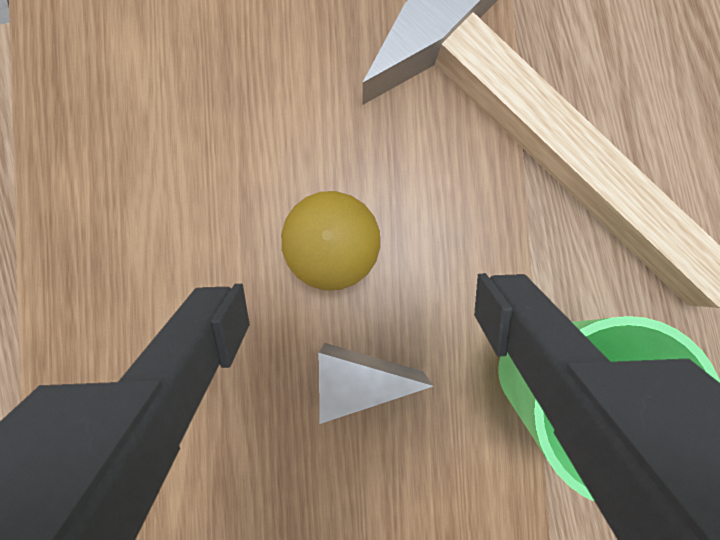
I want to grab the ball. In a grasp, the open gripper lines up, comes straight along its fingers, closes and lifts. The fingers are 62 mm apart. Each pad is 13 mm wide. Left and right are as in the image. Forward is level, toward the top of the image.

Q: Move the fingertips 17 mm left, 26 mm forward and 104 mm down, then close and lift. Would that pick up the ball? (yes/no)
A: yes

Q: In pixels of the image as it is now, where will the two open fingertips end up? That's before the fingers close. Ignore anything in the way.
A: [271, 244] and [387, 239]

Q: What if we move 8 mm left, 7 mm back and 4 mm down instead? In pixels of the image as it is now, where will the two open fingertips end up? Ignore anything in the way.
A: [223, 326] and [444, 317]

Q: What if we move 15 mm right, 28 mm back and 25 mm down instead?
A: [312, 384] and [500, 376]

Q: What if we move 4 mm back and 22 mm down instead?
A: [265, 312] and [456, 304]

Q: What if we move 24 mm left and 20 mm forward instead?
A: [157, 231] and [384, 222]

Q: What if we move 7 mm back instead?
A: [246, 331] and [475, 322]

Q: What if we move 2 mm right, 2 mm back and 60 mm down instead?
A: [291, 301] and [439, 295]

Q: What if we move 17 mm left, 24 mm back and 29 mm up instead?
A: [120, 431] and [433, 418]
